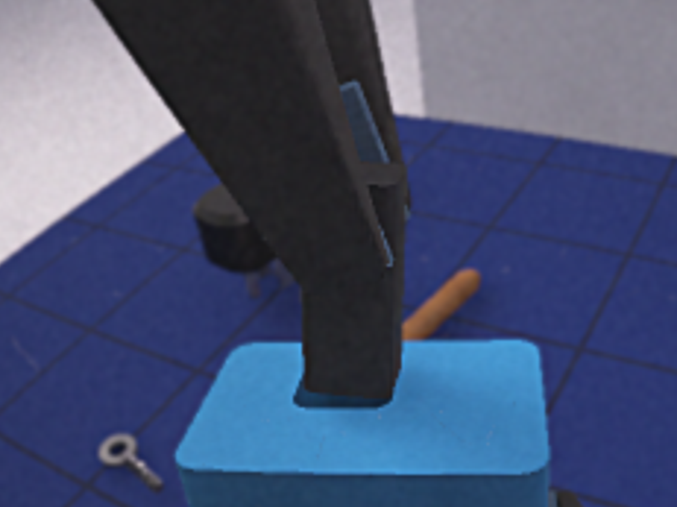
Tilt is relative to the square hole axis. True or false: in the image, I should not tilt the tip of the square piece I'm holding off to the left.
True
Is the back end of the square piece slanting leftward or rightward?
It slants rightward.
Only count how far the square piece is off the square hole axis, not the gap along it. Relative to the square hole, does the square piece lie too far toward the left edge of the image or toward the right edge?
It lies too far toward the right edge.
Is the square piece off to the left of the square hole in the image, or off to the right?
It's off to the right.
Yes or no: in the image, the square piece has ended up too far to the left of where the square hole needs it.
No
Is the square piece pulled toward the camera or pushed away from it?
pulled
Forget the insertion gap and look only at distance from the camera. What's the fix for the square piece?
Move it away from the camera.
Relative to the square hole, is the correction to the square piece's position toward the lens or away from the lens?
Away from the lens
